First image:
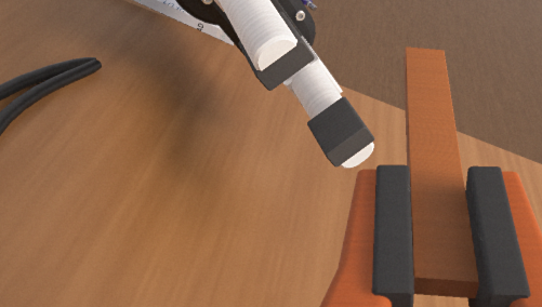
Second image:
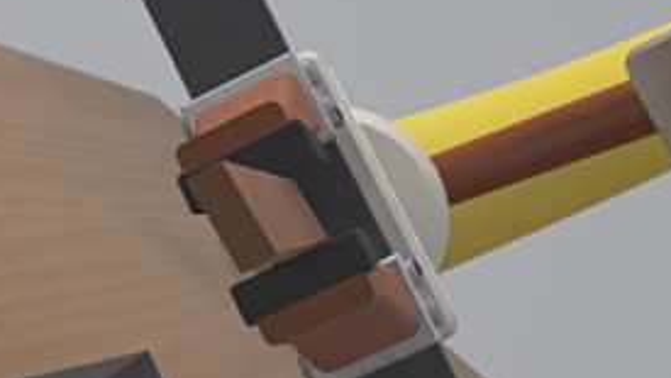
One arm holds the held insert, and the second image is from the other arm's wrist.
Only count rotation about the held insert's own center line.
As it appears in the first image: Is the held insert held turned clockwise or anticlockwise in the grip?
clockwise
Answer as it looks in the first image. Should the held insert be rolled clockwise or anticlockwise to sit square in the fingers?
anticlockwise
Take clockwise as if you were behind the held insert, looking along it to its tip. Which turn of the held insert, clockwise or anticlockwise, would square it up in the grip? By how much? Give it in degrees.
anticlockwise, 4.8°
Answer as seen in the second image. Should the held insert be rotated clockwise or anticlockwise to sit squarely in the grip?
clockwise
